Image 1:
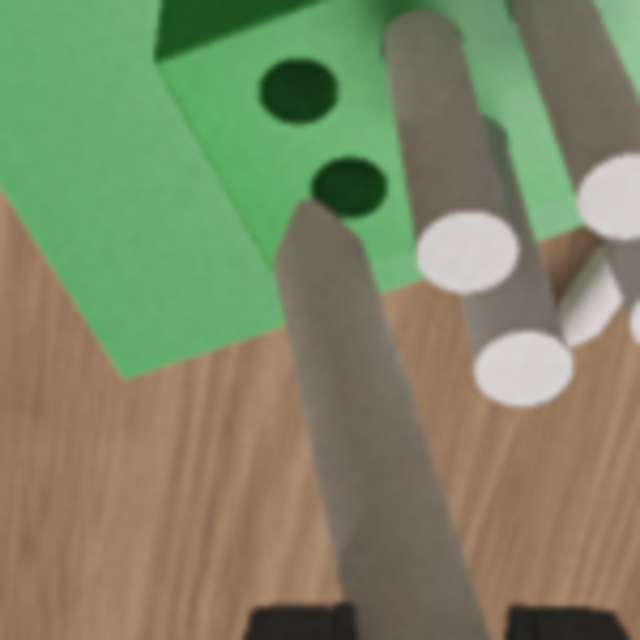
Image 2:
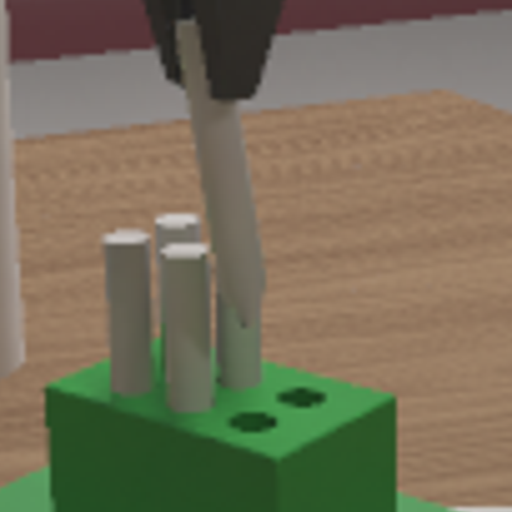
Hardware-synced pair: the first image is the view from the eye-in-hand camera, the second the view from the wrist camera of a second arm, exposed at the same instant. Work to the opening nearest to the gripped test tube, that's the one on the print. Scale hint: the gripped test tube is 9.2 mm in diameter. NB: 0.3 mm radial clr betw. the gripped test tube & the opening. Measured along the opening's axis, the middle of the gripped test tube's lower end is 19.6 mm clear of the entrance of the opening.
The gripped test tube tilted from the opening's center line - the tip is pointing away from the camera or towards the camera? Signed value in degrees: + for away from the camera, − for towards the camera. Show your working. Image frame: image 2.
If it were straight, the gripped test tube would be seen about 70° from end-on
It's seen about 75° from end-on
Its tail end leans 75 - 70 = 5° away from the camera, so its tip points towards the camera
=> -5
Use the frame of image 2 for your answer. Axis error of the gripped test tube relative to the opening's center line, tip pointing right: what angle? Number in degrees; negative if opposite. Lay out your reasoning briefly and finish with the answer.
Tip at (249, 327)
30 mm back along its center line: (224, 173)
If it were straight, that would be at (245, 174)
The difference has a component of 21.3 px left
At about 5.51 px/mm, that's 21.3 / 5.51 = 3.9 mm
Its tail end leans asin(3.9 / 30) = 7° that way, so its tip points right
=> 7
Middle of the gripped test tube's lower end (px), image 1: (305, 207)
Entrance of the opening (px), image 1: (298, 91)
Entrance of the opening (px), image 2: (252, 421)
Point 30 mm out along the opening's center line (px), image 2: (249, 275)
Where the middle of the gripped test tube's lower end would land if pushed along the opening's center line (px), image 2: (251, 422)
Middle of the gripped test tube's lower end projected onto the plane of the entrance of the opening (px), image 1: (298, 90)
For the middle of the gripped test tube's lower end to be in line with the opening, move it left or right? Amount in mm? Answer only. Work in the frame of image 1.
0.0 mm
